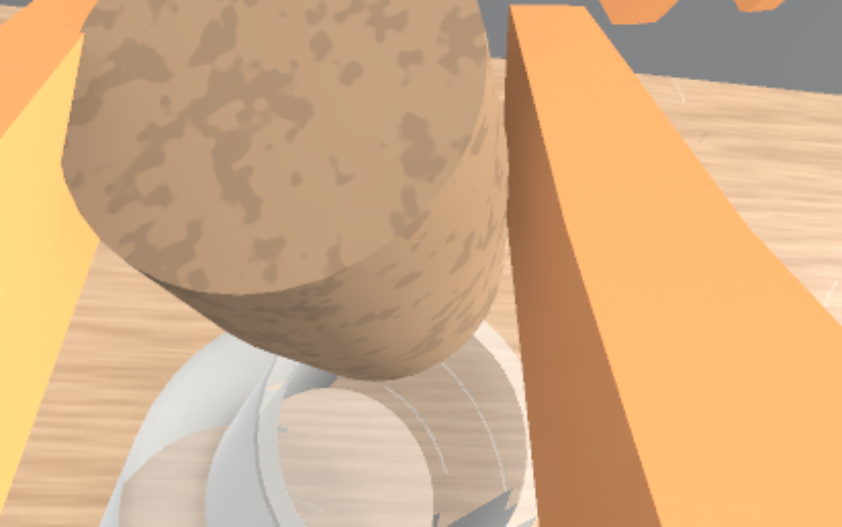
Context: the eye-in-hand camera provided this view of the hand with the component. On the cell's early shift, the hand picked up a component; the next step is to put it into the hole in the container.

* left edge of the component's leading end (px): (263, 259)
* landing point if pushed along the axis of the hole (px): (309, 352)
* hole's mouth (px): (405, 435)
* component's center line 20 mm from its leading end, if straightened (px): (438, 175)
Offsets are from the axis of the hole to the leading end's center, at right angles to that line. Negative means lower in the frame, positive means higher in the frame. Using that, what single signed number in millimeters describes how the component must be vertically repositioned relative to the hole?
-9.1 mm
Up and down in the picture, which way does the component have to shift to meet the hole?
Down
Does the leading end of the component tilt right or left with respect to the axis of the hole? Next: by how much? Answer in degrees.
27° right
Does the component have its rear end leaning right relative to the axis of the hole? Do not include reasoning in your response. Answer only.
no
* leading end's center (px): (382, 252)
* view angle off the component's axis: 22°
